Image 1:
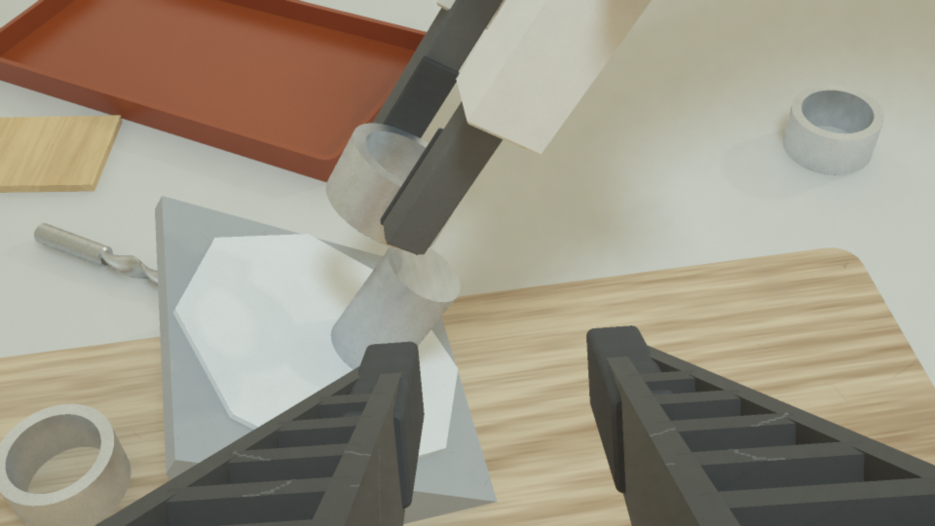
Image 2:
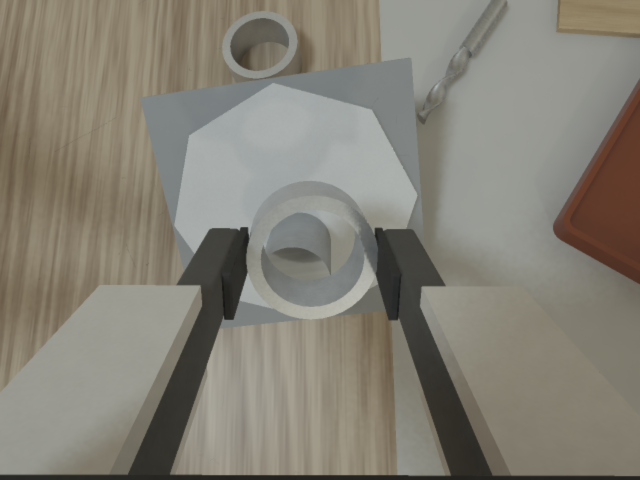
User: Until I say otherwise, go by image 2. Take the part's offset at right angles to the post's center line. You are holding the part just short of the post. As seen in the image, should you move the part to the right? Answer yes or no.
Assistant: No
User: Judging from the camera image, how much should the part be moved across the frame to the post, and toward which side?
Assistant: 3 mm toward the left
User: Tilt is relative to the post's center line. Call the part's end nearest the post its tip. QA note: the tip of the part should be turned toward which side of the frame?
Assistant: Right
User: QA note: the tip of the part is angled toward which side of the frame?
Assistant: Left
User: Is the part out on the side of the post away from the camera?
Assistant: No
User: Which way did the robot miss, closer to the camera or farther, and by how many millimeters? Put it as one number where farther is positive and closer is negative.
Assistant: -20 mm
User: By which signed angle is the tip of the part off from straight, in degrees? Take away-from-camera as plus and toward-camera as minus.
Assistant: +3°
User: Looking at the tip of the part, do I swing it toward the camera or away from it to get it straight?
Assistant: Toward
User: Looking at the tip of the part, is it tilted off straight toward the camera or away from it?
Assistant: Away
